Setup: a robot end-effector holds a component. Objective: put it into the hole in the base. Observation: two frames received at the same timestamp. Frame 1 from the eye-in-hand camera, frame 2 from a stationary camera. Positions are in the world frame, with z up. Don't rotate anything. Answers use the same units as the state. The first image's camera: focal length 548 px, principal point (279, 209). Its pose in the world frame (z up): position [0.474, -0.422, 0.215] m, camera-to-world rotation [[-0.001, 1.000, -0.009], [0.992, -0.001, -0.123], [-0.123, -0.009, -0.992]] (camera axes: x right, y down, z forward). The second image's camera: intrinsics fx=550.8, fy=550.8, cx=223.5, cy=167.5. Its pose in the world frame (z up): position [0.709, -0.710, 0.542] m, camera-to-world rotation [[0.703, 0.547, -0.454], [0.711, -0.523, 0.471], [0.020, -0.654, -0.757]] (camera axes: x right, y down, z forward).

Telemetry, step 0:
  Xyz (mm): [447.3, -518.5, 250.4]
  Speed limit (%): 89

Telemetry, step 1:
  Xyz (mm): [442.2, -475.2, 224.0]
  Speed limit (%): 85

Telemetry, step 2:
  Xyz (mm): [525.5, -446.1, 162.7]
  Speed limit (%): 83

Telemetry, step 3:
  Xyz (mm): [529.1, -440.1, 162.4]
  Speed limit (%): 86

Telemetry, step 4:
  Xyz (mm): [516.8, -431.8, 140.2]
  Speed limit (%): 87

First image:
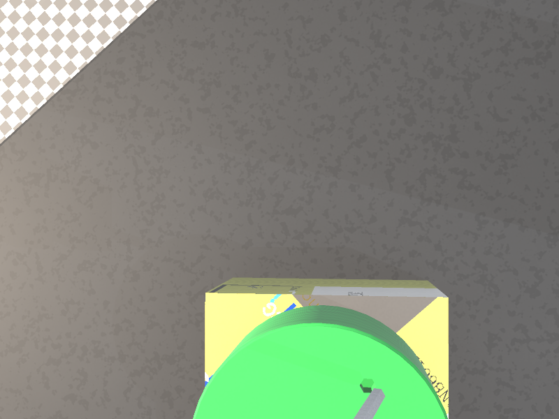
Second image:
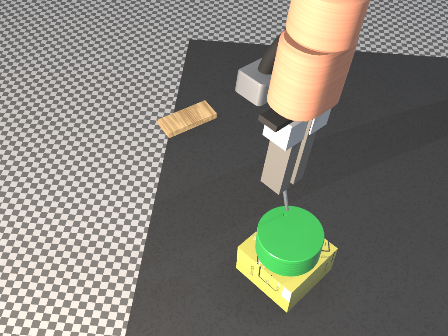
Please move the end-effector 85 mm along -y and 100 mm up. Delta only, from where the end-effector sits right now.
[0.0, -85.0, 100.0]
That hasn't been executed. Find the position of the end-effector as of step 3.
[529.1, -440.1, 162.4]
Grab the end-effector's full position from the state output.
[516.8, -431.8, 140.2]
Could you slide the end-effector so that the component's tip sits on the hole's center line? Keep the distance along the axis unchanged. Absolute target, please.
[516.7, -433.9, 140.2]
